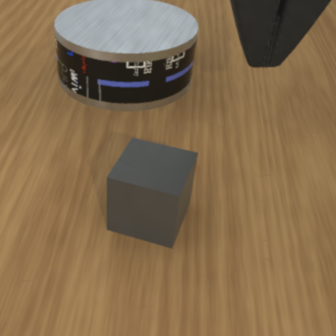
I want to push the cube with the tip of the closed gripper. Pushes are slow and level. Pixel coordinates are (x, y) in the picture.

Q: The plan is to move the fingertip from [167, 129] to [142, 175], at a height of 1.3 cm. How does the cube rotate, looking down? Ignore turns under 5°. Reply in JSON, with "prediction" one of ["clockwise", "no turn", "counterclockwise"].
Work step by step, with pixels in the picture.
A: In the picture, it goes mostly down.
The center of mass is at [151, 191].
The push's line passes left of the center of mass.
Pushing down, left of the center of mass, turns it counterclockwise.
Answer: {"prediction": "counterclockwise"}
